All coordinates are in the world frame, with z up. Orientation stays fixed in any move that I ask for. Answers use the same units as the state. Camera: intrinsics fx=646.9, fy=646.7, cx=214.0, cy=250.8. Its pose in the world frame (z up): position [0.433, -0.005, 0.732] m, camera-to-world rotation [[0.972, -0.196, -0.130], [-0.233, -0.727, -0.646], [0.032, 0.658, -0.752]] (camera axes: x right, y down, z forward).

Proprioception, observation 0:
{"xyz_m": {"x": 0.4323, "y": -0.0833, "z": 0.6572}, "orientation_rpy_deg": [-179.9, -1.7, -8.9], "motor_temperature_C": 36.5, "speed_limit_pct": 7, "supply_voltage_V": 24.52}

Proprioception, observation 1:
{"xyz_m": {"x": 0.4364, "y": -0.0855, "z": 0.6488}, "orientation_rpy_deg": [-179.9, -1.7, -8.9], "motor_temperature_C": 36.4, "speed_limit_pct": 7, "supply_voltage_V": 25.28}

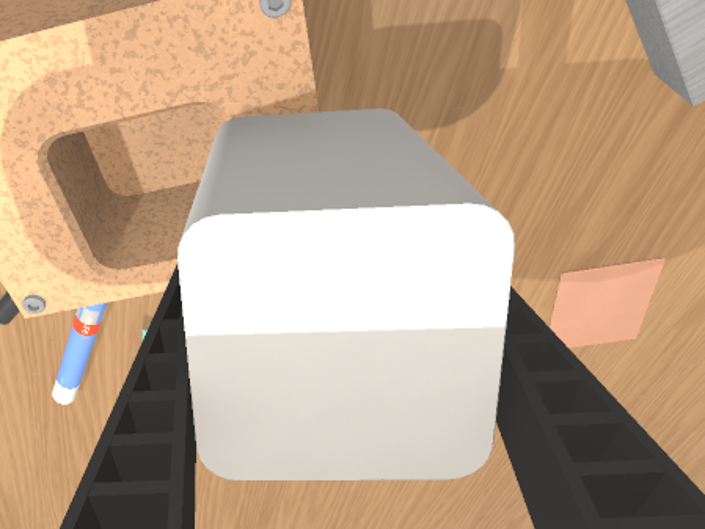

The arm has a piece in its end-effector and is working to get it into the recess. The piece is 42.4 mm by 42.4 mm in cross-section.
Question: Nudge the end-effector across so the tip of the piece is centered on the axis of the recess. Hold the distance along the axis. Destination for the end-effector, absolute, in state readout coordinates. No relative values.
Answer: {"x": 0.3988, "y": -0.0839, "z": 0.6488}

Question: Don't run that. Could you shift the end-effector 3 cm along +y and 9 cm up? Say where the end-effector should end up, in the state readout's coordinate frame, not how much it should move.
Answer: {"x": 0.4364, "y": -0.0555, "z": 0.7388}
